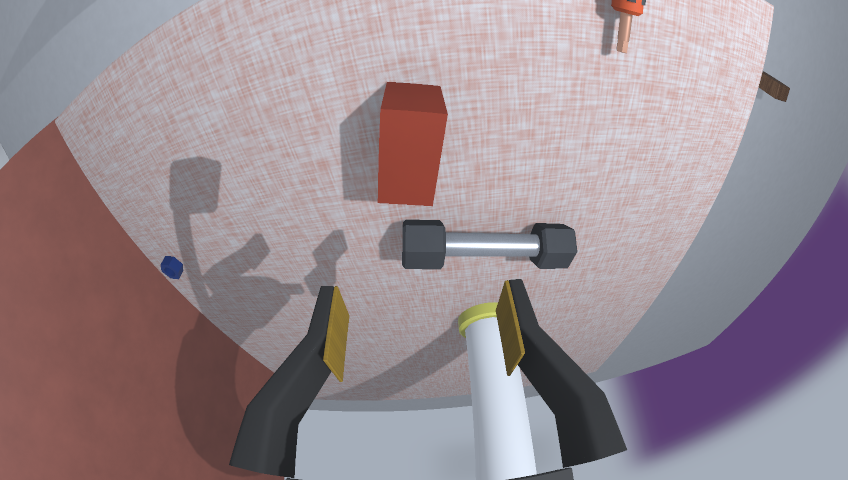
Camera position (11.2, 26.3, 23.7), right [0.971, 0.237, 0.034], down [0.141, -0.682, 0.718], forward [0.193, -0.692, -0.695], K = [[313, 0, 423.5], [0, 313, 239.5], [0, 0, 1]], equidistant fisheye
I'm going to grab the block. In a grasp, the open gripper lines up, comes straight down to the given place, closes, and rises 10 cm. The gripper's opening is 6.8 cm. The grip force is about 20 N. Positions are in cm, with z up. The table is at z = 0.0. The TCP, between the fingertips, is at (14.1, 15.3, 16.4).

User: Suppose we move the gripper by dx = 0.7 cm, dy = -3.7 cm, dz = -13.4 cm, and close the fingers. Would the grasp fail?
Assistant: No.
